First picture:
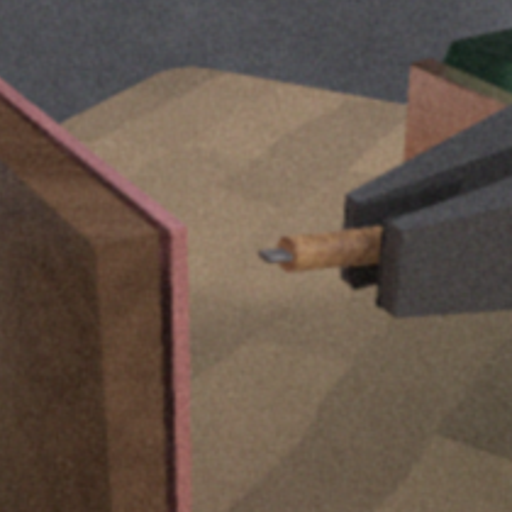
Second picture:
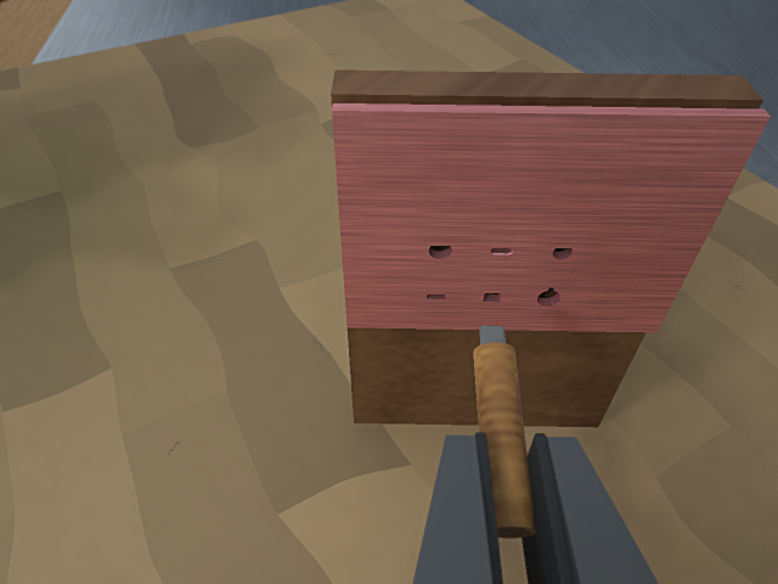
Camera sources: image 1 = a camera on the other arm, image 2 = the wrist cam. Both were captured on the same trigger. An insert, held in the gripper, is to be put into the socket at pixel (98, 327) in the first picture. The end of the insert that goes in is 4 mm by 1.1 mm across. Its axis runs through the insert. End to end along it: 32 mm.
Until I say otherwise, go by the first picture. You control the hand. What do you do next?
Swing the insert's rear end 6.9° up in the image and 3.7° closer to the camera, pivoting on its tip. Move the insert 4.5 mm down in the image and 9.5 mm farther from the camera. Then slide it straight in.
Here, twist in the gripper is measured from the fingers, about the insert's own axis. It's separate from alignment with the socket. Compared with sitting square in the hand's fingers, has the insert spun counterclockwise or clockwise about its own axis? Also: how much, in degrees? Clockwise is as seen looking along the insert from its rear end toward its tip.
0.0°
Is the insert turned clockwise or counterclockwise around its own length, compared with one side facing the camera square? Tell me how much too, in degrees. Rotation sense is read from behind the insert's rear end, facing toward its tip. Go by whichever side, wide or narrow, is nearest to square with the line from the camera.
Hard to tell from this view: somewhere between 6.0° clockwise and 40.0° counterclockwise. I'd look again from closer, or from another side.
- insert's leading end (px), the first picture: [263, 256]
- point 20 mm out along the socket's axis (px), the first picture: [204, 299]
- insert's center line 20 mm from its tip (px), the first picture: [362, 246]
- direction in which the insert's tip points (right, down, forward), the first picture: [-0.88, 0.18, -0.44]
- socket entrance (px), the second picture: [501, 251]
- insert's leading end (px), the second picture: [491, 327]
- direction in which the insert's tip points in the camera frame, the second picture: [0.02, -0.82, 0.58]
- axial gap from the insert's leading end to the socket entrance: 27.9 mm
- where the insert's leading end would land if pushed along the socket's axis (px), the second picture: [476, 217]
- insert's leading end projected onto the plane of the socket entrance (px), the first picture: [110, 295]
